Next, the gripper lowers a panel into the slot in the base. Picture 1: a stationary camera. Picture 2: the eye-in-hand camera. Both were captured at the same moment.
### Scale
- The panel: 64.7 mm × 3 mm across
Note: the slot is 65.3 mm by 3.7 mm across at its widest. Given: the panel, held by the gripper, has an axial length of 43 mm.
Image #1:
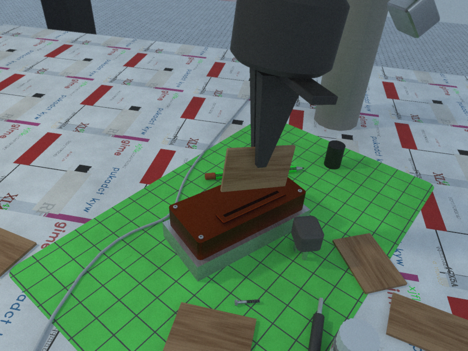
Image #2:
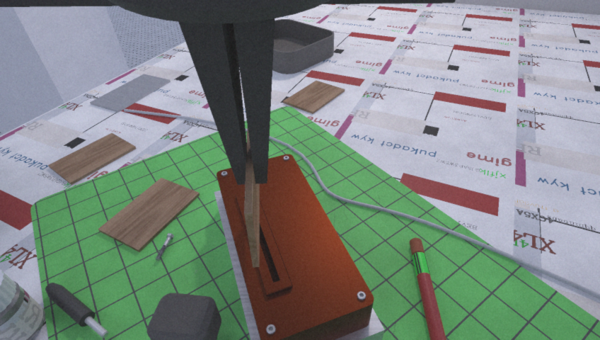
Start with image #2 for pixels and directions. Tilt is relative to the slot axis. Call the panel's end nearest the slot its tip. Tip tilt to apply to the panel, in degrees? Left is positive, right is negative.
-2°
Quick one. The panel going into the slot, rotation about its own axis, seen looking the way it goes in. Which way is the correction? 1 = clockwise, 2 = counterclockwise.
2
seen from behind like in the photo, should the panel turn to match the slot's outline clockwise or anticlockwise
anticlockwise
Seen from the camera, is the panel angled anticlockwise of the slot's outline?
No
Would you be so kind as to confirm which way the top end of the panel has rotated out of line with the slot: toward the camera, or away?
Toward
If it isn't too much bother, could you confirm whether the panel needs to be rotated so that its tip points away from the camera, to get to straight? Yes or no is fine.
No
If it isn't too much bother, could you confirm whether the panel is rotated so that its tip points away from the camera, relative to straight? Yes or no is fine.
Yes
